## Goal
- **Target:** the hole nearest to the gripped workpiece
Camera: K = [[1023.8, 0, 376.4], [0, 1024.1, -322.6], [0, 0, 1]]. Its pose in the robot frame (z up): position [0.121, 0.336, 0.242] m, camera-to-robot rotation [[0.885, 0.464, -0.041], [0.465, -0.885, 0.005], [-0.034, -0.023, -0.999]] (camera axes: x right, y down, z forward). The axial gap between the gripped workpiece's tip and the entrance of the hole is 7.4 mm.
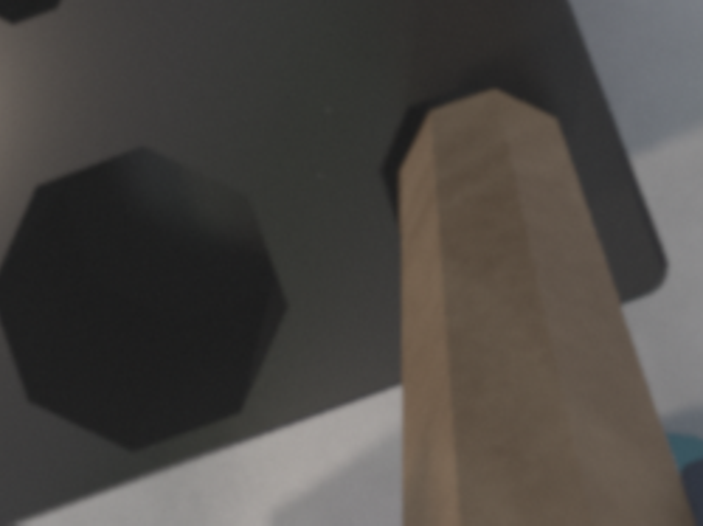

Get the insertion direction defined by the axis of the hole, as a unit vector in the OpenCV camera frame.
[0.03, 0.02, 1.00]

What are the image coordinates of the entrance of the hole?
(470, 176)

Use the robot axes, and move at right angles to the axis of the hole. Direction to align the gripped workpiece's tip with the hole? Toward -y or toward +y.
-y

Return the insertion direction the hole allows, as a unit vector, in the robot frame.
[0.00, 0.00, -1.00]

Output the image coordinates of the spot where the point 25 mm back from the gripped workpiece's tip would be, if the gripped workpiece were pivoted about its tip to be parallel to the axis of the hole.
(502, 253)

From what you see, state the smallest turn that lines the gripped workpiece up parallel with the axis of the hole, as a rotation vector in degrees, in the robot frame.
[-2, -2, 0]

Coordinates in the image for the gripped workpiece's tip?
(489, 177)

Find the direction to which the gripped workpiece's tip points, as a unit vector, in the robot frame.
[-0.03, 0.03, -1.00]

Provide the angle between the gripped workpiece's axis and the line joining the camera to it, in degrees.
27.3

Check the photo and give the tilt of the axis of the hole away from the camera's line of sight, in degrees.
24.7

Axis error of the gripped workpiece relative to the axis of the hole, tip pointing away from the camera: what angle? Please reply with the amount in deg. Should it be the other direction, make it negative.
-2.4

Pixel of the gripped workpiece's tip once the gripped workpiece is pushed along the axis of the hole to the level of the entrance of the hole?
(486, 158)

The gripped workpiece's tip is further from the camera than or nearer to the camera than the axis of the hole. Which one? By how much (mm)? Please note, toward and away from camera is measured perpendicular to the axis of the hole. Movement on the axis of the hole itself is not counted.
2.8 mm nearer

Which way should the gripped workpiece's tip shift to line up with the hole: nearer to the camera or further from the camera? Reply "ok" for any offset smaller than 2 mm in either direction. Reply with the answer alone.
Further

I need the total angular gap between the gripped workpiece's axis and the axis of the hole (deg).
2.4
